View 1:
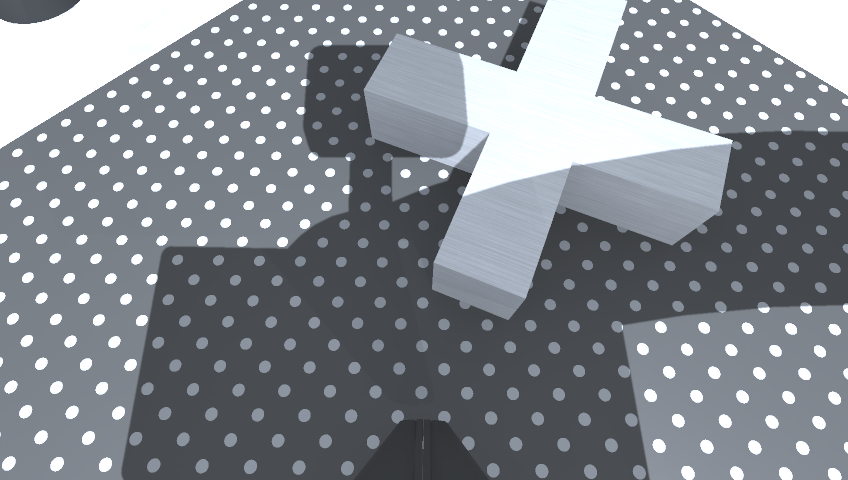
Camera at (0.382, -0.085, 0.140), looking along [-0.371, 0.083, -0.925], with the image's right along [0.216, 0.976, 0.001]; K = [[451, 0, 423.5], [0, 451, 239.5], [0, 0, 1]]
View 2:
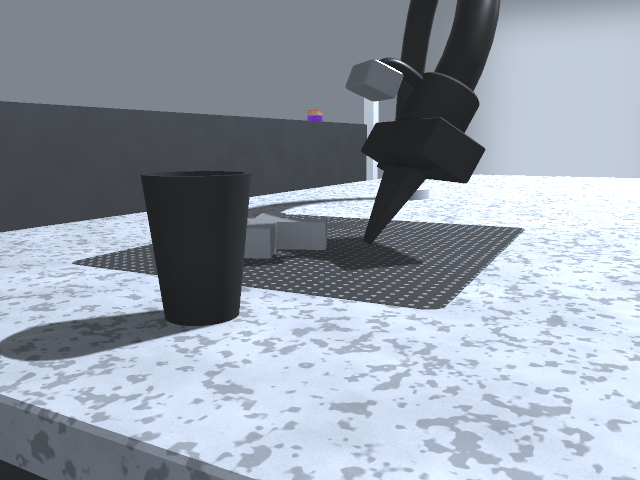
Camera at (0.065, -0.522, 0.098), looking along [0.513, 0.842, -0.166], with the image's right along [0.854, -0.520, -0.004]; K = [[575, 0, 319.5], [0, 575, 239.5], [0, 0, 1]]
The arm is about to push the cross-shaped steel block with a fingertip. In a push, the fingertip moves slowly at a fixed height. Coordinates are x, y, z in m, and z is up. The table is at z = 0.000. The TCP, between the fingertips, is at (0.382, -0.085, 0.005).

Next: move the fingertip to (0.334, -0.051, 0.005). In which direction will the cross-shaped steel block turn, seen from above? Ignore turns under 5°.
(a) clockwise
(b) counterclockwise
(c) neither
c

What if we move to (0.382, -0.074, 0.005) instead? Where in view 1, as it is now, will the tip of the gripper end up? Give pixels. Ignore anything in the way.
(463, 416)

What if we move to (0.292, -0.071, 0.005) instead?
(407, 146)
